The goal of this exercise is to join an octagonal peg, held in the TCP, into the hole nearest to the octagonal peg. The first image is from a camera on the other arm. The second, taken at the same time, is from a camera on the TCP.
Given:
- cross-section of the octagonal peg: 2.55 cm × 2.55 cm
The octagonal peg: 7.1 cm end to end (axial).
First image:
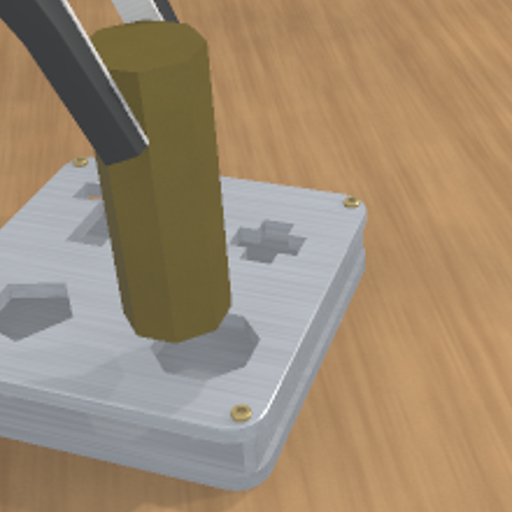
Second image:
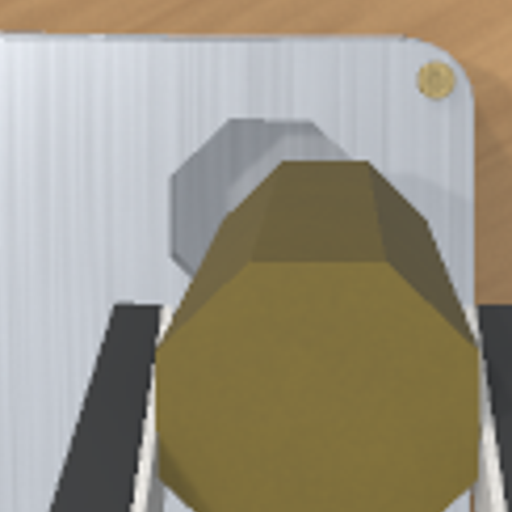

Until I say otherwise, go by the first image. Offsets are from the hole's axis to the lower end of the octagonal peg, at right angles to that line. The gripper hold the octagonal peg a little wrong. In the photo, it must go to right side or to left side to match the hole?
Right side

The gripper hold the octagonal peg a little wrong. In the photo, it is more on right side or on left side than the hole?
Left side

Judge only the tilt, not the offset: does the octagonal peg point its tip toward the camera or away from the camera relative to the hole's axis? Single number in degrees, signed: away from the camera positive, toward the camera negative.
-0.5

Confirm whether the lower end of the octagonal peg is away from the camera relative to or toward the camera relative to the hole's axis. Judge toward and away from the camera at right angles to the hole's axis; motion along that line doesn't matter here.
toward
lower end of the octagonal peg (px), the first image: (177, 308)
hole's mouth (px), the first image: (205, 343)
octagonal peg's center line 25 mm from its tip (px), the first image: (166, 226)
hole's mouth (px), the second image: (270, 218)
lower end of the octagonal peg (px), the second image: (324, 260)
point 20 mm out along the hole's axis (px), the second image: (264, 242)
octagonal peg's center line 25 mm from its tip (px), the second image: (323, 300)
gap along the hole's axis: 17 mm
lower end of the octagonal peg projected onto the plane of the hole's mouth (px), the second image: (324, 238)
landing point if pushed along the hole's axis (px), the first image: (185, 359)

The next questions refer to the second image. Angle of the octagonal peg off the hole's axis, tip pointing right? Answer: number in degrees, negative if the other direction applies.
0.6
